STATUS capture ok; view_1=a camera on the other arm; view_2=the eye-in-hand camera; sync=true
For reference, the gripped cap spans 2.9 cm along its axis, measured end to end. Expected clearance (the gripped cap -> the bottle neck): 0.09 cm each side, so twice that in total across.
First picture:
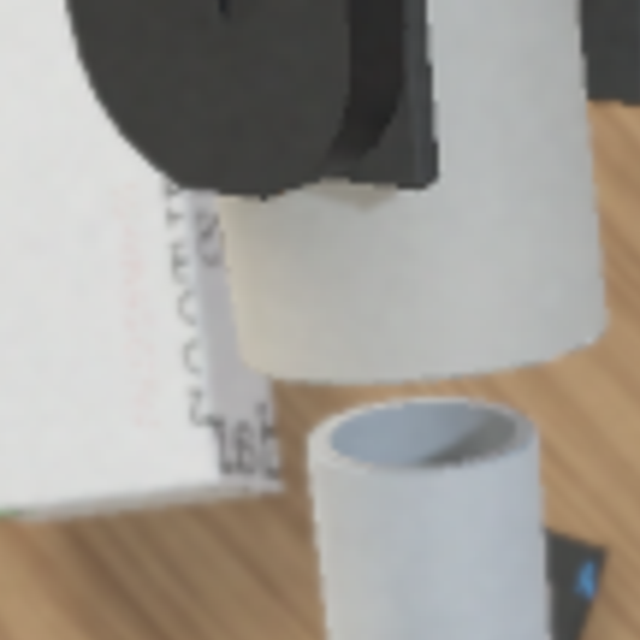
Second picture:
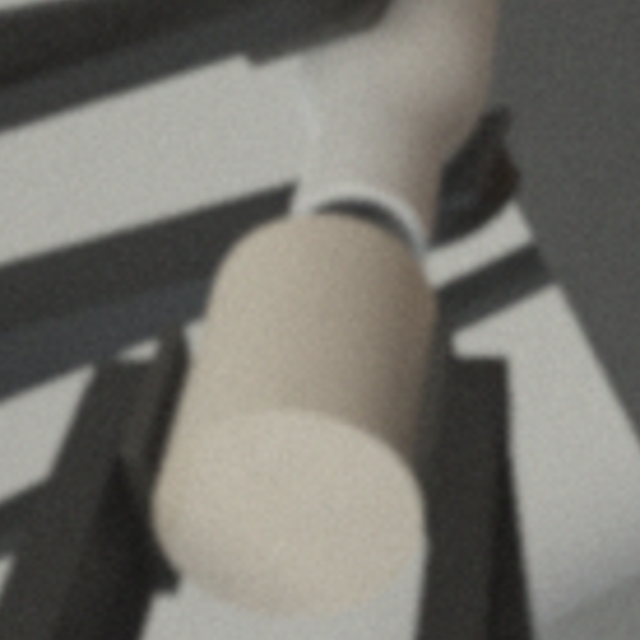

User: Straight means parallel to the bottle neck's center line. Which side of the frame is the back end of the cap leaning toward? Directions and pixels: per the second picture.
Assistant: Right
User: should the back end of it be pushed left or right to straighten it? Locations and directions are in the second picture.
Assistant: left
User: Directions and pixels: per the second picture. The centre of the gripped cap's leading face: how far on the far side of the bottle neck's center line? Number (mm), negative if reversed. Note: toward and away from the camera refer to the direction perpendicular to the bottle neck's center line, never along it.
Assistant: 2.9
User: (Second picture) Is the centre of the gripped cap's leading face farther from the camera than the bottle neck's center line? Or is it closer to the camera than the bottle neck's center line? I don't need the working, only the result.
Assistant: farther
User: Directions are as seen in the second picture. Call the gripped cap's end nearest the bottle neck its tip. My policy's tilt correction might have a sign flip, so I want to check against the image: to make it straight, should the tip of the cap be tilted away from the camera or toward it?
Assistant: The tip should be tilted toward the camera.
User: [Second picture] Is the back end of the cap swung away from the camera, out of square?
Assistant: No
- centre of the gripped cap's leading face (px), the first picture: (427, 343)
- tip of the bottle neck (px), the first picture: (423, 432)
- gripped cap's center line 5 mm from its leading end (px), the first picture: (416, 251)
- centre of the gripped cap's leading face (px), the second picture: (326, 309)
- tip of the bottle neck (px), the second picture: (357, 245)
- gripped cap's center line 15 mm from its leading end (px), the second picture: (309, 408)
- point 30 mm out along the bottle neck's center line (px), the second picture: (308, 474)
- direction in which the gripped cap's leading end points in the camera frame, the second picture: [-0.08, -0.52, 0.85]
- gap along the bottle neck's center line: 6.3 mm
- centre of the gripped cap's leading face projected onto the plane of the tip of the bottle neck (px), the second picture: (335, 267)
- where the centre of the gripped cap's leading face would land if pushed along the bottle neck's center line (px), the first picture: (436, 451)
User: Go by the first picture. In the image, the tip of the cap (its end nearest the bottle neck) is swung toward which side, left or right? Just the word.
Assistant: right
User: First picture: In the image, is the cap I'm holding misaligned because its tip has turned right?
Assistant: Yes
